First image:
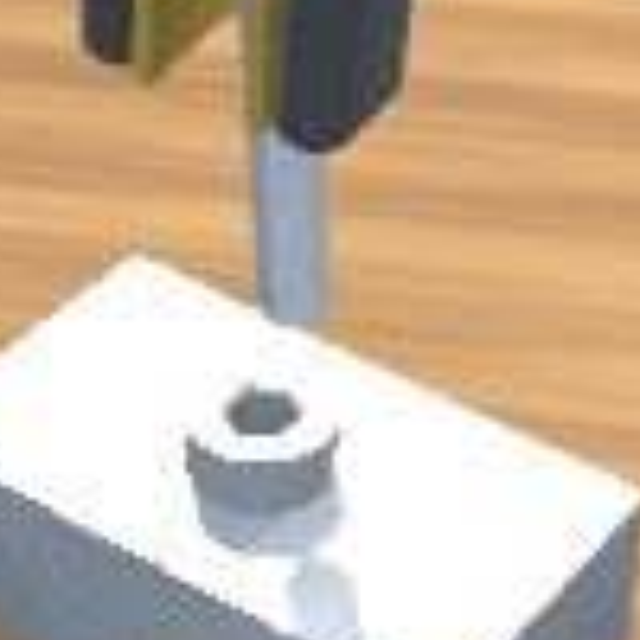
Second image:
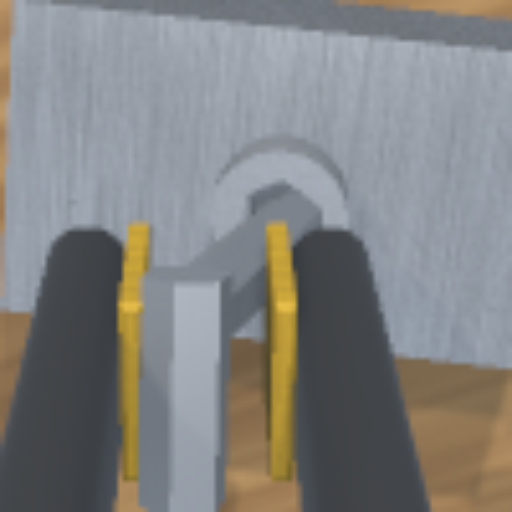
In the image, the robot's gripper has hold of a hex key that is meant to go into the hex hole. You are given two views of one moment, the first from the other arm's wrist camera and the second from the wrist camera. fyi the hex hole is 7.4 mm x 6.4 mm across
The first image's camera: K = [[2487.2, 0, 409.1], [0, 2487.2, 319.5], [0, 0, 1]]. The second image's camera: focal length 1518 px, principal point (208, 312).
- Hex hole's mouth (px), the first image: (261, 410)
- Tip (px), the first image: (296, 315)
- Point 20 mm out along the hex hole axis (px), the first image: (263, 245)
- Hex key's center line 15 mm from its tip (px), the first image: (287, 171)
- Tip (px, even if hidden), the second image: (293, 223)
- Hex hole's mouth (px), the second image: (278, 218)
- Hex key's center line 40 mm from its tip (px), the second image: (194, 312)
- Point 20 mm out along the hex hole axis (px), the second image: (268, 278)
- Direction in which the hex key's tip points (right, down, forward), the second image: [0.25, -0.23, 0.94]
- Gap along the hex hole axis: 10.9 mm
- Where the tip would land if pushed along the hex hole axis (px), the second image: (297, 194)
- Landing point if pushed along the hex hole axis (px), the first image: (294, 402)

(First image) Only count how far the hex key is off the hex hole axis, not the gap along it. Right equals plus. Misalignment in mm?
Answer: 3.2 mm

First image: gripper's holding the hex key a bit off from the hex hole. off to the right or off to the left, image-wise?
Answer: to the right

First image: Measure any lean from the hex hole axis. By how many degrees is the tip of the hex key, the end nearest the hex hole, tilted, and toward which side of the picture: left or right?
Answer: 4° to the right

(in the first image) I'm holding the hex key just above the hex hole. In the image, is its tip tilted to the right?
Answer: Yes

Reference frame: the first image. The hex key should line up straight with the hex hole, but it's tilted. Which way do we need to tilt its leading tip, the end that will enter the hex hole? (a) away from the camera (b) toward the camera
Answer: a

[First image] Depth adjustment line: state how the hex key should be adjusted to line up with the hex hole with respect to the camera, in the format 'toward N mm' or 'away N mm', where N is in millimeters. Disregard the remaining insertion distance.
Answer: toward 1.3 mm

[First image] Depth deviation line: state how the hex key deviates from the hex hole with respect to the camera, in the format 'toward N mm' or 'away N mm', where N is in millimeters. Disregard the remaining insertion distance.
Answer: away 1.3 mm
